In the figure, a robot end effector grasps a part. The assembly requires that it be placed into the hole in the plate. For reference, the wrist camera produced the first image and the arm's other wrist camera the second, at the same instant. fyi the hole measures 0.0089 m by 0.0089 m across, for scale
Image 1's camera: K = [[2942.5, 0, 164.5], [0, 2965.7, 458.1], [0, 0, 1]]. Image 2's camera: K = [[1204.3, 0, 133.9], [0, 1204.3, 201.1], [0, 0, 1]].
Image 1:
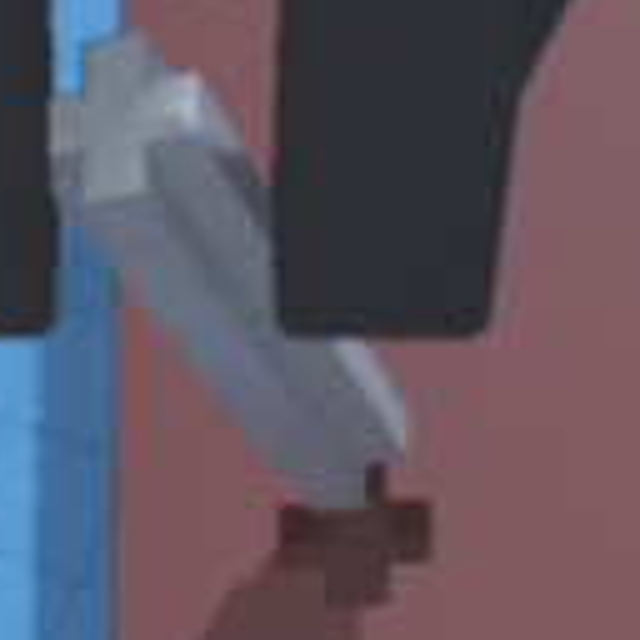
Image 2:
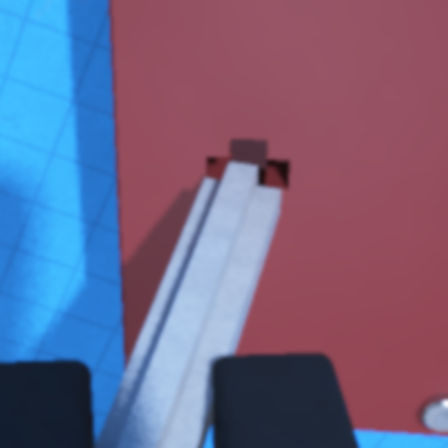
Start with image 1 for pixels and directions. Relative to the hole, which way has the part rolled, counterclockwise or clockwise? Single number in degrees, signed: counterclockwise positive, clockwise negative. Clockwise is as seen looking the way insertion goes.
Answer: 0

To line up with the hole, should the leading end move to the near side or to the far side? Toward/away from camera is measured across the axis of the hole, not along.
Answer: near side

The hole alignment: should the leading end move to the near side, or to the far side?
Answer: near side

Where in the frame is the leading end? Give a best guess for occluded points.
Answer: (342,446)

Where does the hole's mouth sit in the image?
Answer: (354,533)

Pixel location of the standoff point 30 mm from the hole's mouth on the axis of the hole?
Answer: (314,320)

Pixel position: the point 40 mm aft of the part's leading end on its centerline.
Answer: (119,127)

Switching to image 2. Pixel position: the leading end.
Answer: (243,191)

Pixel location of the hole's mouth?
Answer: (247,173)

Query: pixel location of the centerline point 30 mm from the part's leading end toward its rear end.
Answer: (164,408)

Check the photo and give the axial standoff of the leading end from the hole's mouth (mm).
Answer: 6.8 mm

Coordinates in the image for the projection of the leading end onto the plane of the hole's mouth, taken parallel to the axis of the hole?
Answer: (246,152)

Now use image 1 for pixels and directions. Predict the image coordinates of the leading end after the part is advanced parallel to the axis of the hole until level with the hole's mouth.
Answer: (350,489)
